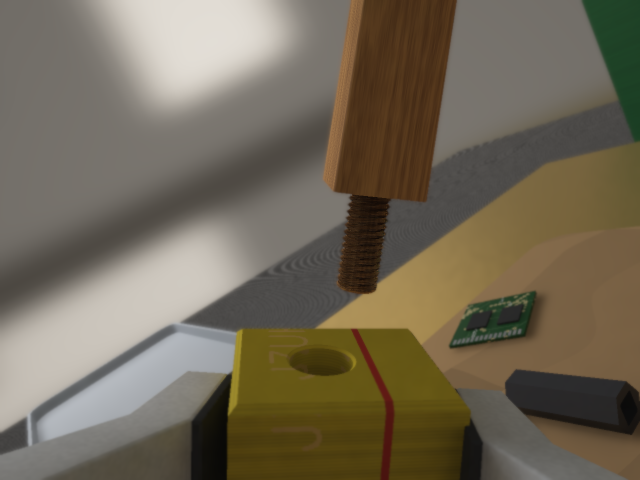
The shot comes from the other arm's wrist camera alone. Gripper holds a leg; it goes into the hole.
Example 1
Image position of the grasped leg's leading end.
[356, 287]

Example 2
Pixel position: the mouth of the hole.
[321, 359]

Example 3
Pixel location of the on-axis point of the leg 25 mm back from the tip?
[372, 183]

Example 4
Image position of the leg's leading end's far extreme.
[356, 280]

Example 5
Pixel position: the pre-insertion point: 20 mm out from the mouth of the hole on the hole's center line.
[327, 239]

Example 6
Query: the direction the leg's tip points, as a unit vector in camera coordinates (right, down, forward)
[-0.13, 0.96, 0.24]

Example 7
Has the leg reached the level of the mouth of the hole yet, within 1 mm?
yes

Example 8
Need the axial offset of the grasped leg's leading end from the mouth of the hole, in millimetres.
0.5 mm

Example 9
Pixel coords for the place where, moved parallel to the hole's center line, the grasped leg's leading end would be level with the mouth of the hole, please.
[356, 289]

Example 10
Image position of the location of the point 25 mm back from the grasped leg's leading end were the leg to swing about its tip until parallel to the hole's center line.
[363, 182]

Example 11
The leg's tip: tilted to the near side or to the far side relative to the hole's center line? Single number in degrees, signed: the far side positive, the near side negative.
2

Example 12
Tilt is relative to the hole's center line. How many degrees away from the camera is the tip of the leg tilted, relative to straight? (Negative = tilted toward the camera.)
2°

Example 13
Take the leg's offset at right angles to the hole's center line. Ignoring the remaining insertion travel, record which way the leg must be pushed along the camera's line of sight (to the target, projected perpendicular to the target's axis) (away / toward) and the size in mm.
Toward, 39.0 mm

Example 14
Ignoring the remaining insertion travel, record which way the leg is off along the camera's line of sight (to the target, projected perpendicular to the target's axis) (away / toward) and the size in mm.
Away, 39.0 mm

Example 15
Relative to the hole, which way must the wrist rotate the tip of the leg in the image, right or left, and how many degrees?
Right, 5 degrees

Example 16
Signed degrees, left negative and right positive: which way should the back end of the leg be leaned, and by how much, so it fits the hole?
-5°
